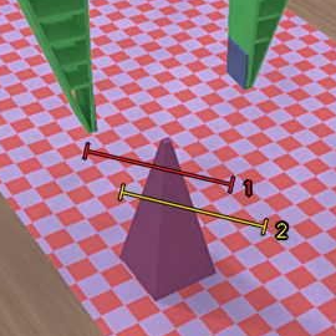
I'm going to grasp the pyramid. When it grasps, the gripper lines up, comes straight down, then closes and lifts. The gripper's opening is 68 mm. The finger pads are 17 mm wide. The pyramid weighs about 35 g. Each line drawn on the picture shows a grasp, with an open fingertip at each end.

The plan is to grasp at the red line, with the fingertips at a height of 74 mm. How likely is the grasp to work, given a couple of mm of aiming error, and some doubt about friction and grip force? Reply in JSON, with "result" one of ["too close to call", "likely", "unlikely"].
{"result": "unlikely"}
